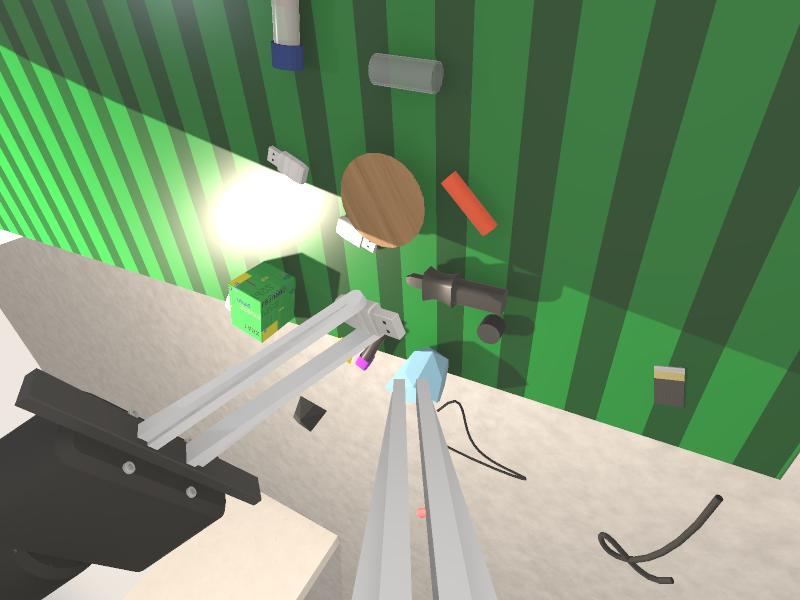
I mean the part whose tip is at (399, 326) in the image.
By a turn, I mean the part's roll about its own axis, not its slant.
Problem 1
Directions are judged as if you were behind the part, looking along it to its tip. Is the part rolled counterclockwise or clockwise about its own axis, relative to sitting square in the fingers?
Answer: counterclockwise
